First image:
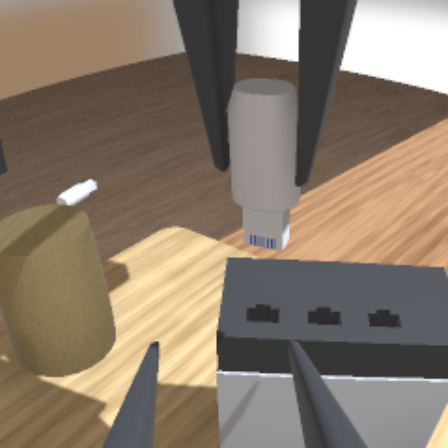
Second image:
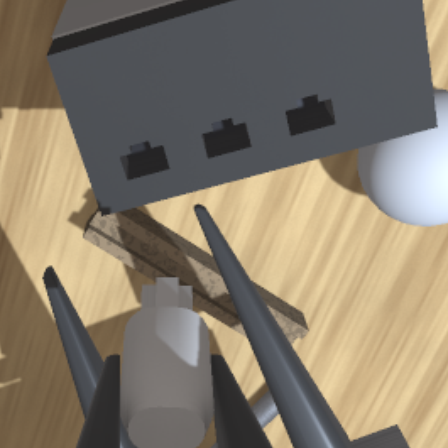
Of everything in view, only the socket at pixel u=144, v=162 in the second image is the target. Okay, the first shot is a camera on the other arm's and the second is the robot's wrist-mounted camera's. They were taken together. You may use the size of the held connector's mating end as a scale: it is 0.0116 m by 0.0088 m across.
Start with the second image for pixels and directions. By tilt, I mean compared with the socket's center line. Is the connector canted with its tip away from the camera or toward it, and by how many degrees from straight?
Tip toward the camera, 2.1°
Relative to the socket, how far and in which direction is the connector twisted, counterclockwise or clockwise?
It's twisted 16.8° clockwise.
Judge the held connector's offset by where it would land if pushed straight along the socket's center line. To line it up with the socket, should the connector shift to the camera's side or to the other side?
the camera's side
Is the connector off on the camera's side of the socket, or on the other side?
the other side
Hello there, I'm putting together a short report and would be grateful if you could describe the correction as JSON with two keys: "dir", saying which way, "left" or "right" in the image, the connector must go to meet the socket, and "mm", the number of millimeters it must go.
{"dir": "left", "mm": 4.8}
